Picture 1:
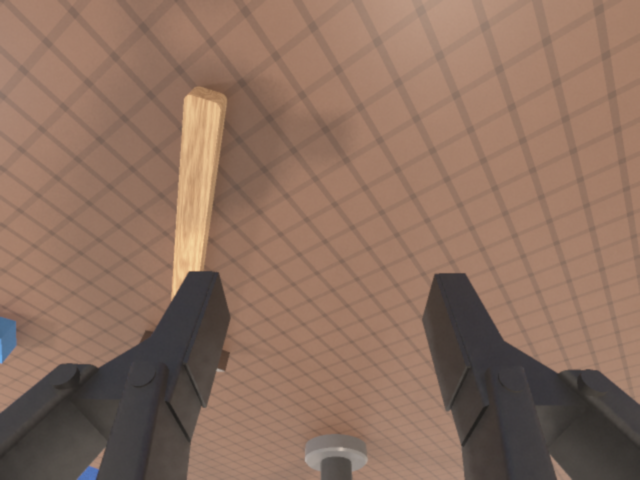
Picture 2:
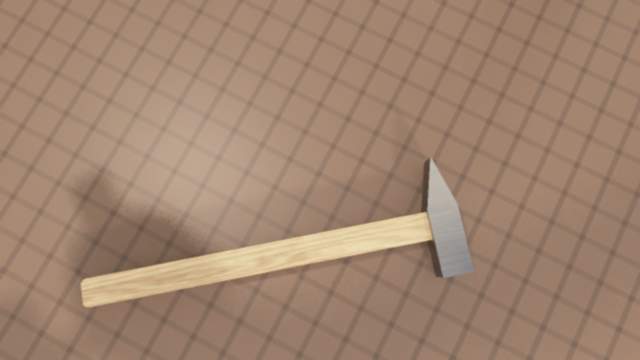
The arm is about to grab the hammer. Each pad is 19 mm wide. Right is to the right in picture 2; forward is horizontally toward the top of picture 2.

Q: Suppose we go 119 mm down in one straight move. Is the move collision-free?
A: Yes
